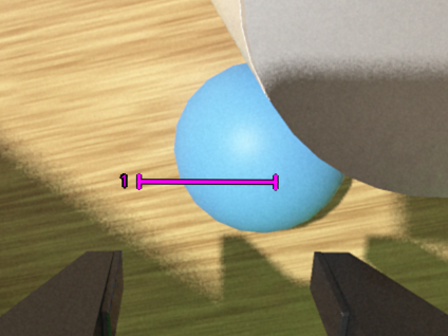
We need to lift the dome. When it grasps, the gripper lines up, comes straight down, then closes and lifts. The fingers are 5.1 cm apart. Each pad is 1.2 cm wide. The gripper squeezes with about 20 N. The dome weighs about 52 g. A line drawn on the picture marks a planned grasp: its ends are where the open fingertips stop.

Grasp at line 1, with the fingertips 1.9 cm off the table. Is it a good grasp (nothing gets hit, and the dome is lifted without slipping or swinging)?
No.
